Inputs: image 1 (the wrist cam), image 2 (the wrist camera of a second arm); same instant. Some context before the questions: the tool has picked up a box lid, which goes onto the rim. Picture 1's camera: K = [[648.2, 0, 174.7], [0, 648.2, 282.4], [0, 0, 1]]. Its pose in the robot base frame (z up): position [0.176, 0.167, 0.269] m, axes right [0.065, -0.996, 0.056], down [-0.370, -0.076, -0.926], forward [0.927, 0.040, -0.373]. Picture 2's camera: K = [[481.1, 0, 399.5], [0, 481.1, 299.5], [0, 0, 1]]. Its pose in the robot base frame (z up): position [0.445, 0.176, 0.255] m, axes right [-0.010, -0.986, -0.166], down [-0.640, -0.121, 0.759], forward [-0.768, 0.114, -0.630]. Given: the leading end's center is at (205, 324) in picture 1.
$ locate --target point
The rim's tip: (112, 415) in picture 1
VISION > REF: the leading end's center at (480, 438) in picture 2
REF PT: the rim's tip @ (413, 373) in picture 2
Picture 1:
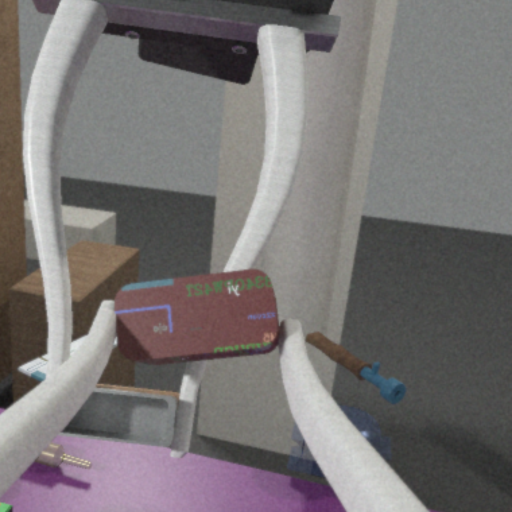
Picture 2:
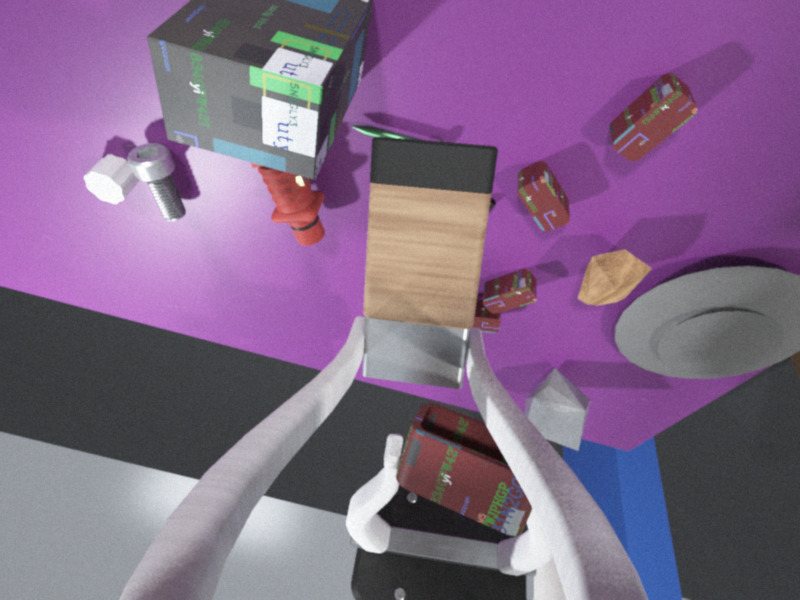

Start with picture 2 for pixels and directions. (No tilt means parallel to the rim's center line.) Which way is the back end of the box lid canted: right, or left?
It's canted left.
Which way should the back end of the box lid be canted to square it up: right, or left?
It should be canted right.
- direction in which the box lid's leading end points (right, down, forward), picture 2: [0.25, -0.91, -0.33]
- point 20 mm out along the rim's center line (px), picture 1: (101, 419)
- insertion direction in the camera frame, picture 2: [0.08, -0.94, -0.34]
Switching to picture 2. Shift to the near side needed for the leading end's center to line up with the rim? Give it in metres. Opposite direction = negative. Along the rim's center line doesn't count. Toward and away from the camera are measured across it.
-0.0243
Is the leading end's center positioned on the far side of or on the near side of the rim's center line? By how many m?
0.0243 m to the near side
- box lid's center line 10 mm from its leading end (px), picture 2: (469, 468)
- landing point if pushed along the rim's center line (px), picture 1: (205, 326)
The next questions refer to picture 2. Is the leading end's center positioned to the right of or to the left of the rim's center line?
right
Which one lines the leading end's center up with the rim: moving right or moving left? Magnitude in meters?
0.0215 m left
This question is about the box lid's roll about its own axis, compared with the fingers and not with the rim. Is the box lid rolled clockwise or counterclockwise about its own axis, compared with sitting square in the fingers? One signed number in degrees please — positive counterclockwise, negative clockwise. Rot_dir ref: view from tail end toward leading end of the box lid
11
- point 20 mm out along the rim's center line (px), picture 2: (407, 427)
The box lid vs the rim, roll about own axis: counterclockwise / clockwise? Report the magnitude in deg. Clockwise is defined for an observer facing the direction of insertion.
11° counterclockwise
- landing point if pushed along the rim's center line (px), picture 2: (482, 427)
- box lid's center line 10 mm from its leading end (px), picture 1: (199, 319)
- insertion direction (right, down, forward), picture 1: [0.03, 0.16, 0.99]
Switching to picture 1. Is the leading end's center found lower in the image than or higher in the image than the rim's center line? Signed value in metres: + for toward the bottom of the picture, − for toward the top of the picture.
-0.0226
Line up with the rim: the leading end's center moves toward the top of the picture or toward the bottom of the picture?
down
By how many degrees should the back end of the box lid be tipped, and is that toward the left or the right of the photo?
10°, toward the right.
